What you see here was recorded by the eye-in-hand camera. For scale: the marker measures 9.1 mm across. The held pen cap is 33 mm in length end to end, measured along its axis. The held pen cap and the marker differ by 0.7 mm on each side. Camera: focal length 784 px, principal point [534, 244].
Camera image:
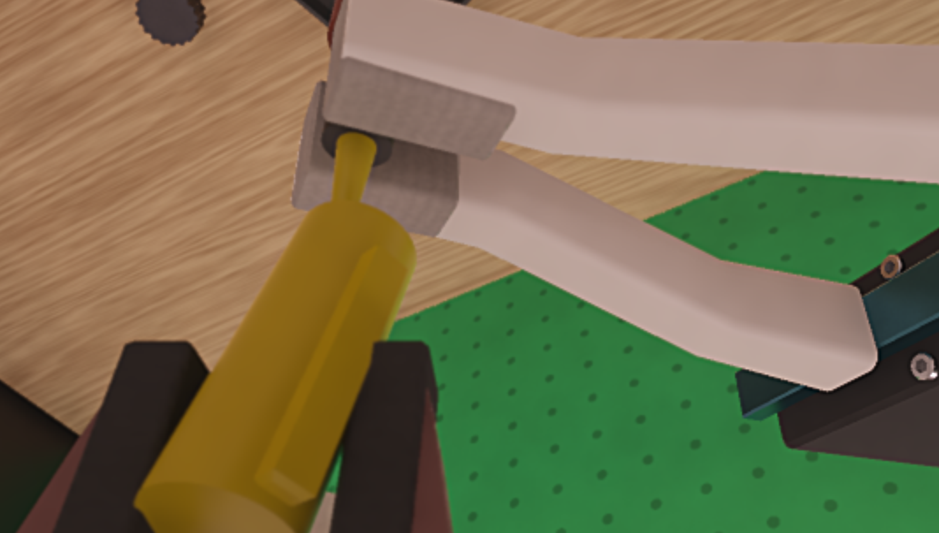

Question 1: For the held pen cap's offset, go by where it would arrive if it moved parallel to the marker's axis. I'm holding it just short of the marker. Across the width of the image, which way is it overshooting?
To the right.

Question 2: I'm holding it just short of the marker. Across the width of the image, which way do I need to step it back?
To the left.

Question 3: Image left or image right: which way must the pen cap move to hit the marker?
Image left

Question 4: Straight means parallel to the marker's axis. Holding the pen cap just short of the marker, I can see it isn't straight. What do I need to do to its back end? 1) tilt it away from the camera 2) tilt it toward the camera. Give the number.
1

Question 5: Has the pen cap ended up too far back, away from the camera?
No

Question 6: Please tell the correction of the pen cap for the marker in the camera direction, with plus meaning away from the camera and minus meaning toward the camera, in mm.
+0.8 mm

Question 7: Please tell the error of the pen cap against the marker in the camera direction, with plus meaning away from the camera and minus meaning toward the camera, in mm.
-0.8 mm

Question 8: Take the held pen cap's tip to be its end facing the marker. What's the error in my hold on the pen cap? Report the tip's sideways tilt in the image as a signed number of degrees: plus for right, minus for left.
11°

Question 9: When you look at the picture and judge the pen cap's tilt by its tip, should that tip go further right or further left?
The tip should go further left.

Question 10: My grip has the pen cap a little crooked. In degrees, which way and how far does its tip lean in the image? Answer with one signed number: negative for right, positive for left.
-11°
